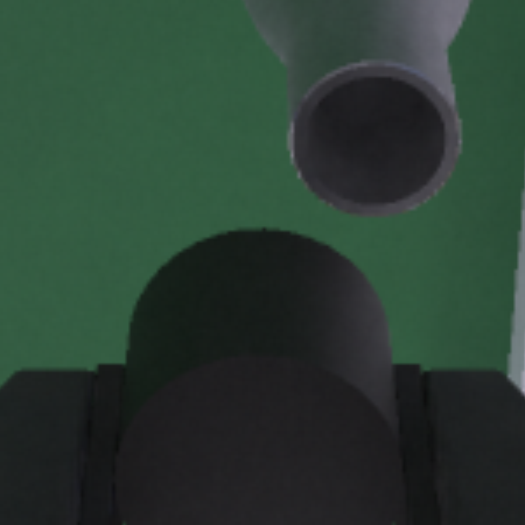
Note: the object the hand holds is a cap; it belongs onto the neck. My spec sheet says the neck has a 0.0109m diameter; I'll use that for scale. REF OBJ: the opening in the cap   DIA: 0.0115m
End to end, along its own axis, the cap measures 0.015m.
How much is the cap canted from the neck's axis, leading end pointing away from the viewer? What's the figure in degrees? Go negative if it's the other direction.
0.0
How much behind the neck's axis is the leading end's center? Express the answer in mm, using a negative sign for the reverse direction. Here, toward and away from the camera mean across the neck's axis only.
+8.0
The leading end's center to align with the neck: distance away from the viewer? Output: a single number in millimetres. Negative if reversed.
-8.0
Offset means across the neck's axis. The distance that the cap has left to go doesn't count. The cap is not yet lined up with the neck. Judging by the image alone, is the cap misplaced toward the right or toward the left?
Toward the left
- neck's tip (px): (375, 141)
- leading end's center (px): (259, 343)
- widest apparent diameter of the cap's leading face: 261 px
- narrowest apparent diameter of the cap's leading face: 229 px
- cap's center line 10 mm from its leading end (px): (259, 433)
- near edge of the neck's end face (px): (372, 62)
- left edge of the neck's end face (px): (289, 145)
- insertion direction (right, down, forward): [0.00, -0.33, 0.94]
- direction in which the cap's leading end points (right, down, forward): [0.00, -0.33, 0.94]
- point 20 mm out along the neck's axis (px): (391, 295)
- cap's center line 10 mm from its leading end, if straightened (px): (259, 433)
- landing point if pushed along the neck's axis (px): (259, 260)
